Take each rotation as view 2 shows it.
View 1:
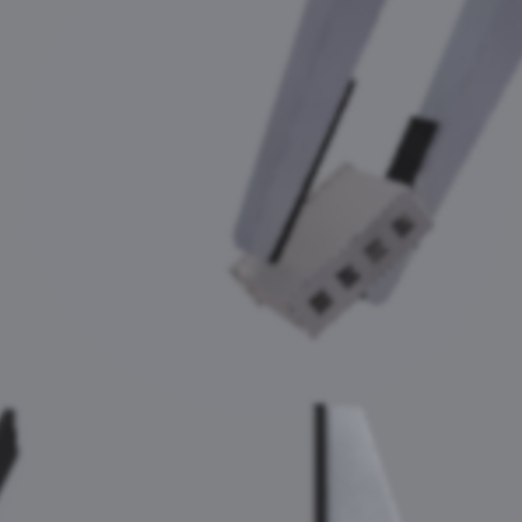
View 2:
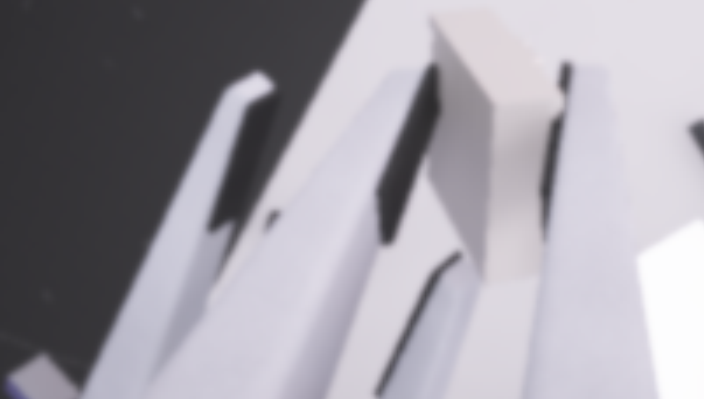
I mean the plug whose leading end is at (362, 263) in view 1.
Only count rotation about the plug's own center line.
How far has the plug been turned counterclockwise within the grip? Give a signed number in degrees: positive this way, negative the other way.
26.0
